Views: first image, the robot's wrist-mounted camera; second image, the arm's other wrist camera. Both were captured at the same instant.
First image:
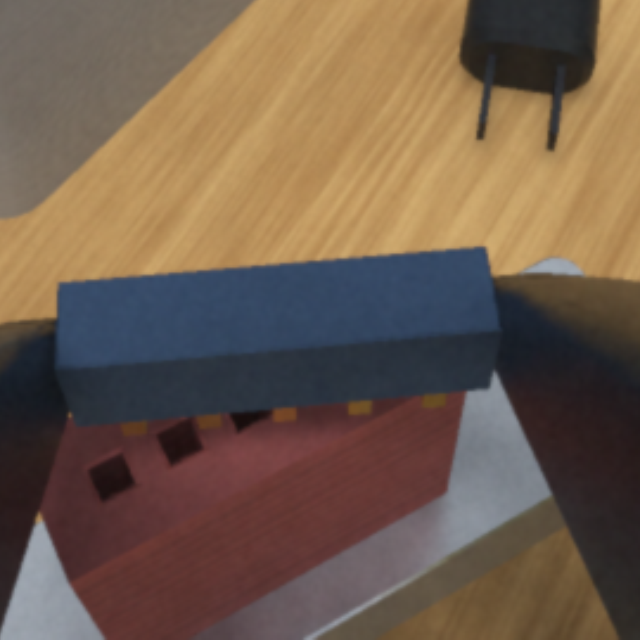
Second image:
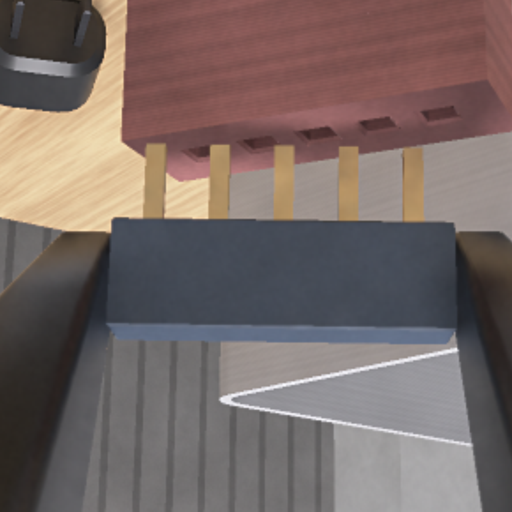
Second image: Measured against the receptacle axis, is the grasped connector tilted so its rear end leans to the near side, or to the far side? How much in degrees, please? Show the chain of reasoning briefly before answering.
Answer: If it were straight, the grasped connector would be seen about 68° from end-on
It's seen about 70° from end-on
Its rear end leans 70 - 68 = 2° to the far side, so its leading end points to the near side
So: 2 degrees to the far side
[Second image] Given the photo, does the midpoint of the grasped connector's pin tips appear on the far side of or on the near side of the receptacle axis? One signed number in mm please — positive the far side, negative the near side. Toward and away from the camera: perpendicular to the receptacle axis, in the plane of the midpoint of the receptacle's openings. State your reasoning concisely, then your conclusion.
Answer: The second image: leading end at (284, 148), receptacle at (318, 135)
The first image: leading end at (284, 410), receptacle at (245, 406)
Let g be the gap along the axis, d the offset away from the second image's camera, and s the offset to the right in the second image
s ≈ -4.2 mm
In the second image it looks 1.6 mm out along the axis: 0.92 g + 0.38 d + 0.01 s = 1.6
In the first image it looks -1.2 mm out along the axis: 0.37 g + 0.93 d + 0.08 s = -1.2
Solving: g = 2.6 mm, d = -2.0 mm
So: -2.0
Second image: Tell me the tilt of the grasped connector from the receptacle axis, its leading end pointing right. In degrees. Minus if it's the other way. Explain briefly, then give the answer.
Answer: Leading end at (284, 148)
20 mm back along its center line: (282, 304)
If it were straight, that would be at (284, 303)
The difference has a component of 2.1 px left
At about 8.29 px/mm, that's 2.1 / 8.29 = 0.3 mm
Its rear end leans asin(0.3 / 20) = 1° that way, so its leading end points right
So: +1
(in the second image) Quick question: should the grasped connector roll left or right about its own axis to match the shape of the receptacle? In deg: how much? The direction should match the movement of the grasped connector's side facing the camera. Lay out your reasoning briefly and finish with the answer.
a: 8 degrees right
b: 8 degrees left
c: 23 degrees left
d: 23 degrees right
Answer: Across its leading end, its midline runs from (147, 146) to (422, 150)
Matched to the receptacle, that would run from (163, 164) to (416, 131)
So it's rolled about 23° right
So: c
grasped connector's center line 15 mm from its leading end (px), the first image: (280, 347)
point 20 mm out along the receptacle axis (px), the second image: (318, 287)
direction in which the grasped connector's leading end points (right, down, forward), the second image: [0.01, -0.96, 0.27]
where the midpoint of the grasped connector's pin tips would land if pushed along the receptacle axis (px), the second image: (284, 129)
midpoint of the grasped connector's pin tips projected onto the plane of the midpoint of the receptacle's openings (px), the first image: (285, 419)
